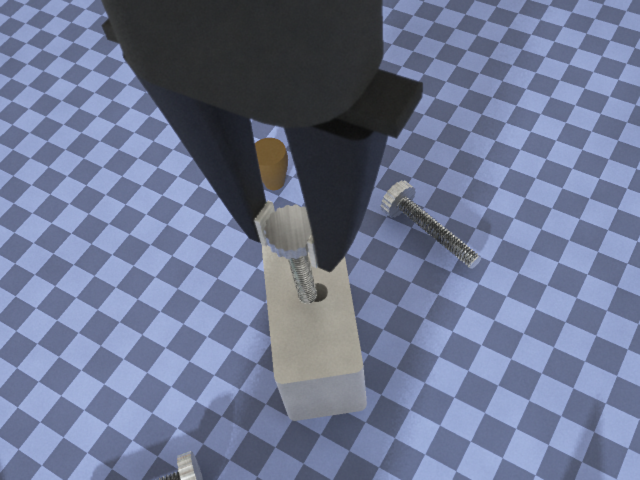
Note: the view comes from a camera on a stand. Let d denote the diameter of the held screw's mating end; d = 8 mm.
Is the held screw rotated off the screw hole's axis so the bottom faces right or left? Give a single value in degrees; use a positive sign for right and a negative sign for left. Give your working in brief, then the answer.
Bottom at [307, 295]
50 mm back along its center line: [292, 234]
If it were straight, that would be at [293, 228]
The difference has a component of 1.8 px left
At about 2.79 px/mm, that's 1.8 / 2.79 = 0.6 mm
Its top leans asin(0.6 / 50) = 1° that way, so its bottom points right
=> 1

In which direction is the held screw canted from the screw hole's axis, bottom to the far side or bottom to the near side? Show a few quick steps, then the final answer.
Bottom at [307, 295]
50 mm back along its center line: [292, 234]
If it were straight, that would be at [293, 228]
The difference has a component of 5.5 px to the near side
At about 2.3 px/mm, that's 5.5 / 2.3 = 2.4 mm
Its top leans asin(2.4 / 50) = 3° that way, so its bottom points to the far side
=> far side

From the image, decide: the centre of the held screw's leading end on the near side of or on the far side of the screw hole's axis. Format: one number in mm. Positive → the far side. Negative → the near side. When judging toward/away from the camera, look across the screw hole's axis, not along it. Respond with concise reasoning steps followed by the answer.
Bottom at [307, 295], screw hole at [317, 292]
Gap along the axis ≈ 1.3 mm
Pushed straight in, it lands at [308, 297]
Its miss has a component of 2.9 px to the near side
Scale that way ≈ 2.09 px/mm
Offset = 2.9 / 2.09 = 1.4 mm
=> -1.4

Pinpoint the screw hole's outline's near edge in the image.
[319, 301]

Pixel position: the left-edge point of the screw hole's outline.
[306, 294]

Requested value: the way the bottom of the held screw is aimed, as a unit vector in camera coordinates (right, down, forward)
[0.09, 0.50, 0.86]

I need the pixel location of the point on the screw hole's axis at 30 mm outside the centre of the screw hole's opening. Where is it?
[310, 254]

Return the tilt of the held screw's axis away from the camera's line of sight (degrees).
27°

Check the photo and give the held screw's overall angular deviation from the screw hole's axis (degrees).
3°
